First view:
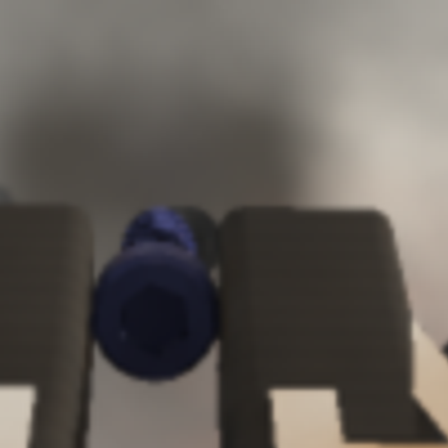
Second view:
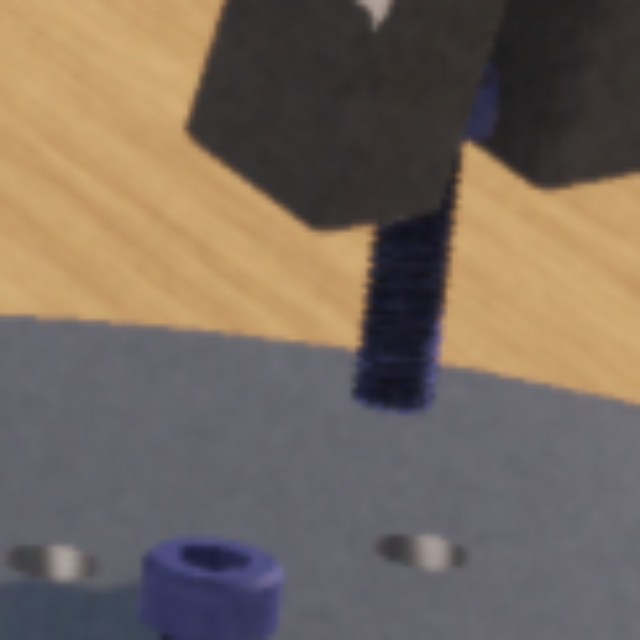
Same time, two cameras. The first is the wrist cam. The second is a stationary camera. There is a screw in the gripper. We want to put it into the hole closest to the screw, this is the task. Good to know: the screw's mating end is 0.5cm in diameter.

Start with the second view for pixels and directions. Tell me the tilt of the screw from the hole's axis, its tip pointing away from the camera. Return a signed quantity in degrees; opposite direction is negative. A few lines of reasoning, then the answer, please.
If it were straight, the screw would be seen about 72° from end-on
It's seen about 72° from end-on
Its rear end leans 72 - 72 = 0°
Answer: 0
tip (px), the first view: (158, 243)
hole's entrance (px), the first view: (183, 244)
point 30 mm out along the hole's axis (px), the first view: (186, 358)
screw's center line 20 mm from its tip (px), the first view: (154, 318)
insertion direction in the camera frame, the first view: [0.00, -0.04, 1.00]
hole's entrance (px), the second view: (421, 551)
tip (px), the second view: (392, 400)
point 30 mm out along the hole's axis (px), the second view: (484, 55)
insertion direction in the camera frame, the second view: [-0.08, 0.92, 0.39]
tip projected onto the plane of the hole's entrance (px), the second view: (374, 545)
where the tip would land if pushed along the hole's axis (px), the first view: (158, 215)
